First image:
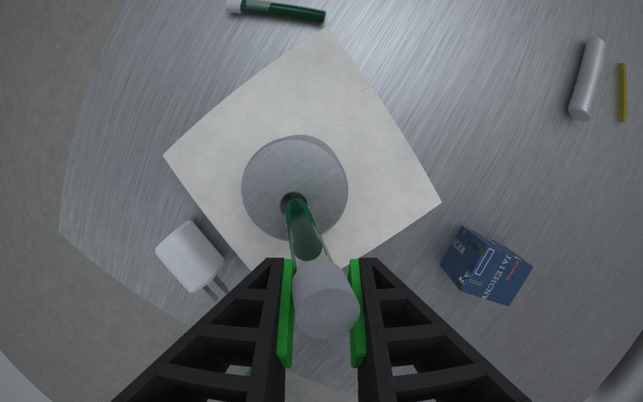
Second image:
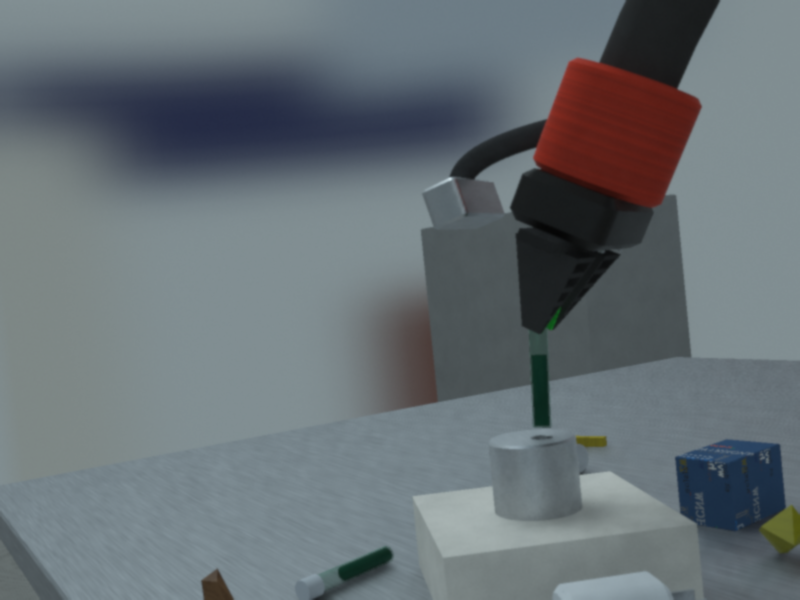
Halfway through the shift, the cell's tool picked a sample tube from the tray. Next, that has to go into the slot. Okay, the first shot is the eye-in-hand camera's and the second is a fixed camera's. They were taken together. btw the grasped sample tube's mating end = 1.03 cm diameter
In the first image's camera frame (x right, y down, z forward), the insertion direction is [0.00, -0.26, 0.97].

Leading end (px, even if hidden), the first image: (296, 209)
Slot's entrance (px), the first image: (293, 206)
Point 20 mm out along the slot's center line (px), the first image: (288, 221)
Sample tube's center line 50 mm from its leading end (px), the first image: (312, 263)
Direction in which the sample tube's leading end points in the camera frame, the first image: [-0.17, -0.25, 0.95]
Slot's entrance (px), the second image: (542, 437)
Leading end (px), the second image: (542, 427)
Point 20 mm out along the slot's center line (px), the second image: (538, 400)
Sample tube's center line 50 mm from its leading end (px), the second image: (538, 336)
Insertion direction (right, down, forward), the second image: [0.10, 0.99, 0.02]
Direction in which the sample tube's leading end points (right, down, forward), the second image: [0.02, 0.99, -0.12]
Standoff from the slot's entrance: 5 mm
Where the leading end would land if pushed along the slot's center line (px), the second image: (543, 436)
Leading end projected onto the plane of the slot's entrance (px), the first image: (297, 206)
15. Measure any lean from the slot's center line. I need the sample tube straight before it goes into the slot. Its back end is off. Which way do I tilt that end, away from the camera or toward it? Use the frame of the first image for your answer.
Away from the camera.
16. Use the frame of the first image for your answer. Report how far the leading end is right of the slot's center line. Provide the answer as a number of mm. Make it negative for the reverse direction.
1
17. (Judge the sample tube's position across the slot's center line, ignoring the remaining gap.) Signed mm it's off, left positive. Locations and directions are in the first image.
-1 mm
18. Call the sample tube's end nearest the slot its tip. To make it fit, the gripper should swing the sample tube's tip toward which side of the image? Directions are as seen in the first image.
Right
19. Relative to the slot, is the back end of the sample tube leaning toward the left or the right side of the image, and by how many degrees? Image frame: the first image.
Toward the right side, 9 degrees
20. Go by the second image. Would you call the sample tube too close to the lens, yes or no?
No
